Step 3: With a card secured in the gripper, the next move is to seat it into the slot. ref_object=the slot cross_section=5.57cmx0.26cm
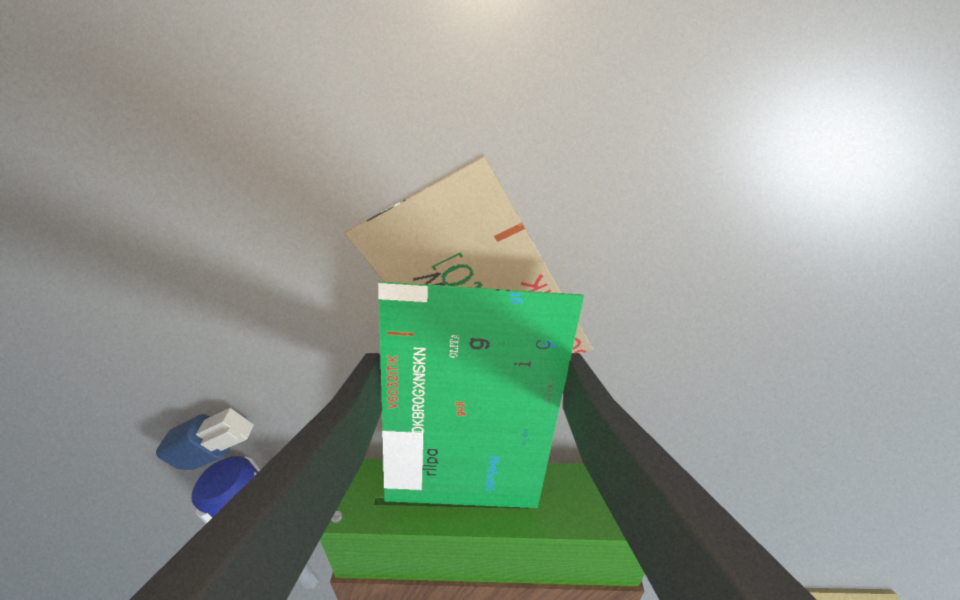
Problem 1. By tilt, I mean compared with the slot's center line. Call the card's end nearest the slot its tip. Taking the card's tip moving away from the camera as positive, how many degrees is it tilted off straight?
-8°
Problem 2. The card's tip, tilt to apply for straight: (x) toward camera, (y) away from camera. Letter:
y
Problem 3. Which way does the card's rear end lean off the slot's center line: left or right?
Right
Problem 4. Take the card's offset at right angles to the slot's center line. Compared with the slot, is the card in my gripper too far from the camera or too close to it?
It's too close to the camera.
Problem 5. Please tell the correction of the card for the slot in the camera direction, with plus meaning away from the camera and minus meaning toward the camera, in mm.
+3.0 mm
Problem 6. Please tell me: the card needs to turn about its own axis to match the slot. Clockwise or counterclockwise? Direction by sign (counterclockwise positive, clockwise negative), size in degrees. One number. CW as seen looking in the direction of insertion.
-1
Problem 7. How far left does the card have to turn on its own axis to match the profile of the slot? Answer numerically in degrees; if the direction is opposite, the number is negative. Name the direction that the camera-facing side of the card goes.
1
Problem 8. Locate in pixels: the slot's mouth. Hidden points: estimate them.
[451, 502]
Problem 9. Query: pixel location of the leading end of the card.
[461, 503]
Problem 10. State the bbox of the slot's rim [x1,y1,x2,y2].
[374, 497, 528, 507]
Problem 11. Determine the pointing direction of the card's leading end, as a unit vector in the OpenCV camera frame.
[-0.07, 0.87, 0.49]
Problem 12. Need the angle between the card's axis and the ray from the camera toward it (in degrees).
37°
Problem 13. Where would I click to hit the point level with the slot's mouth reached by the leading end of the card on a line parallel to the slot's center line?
[461, 509]
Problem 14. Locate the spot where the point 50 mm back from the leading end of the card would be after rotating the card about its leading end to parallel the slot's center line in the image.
[459, 412]
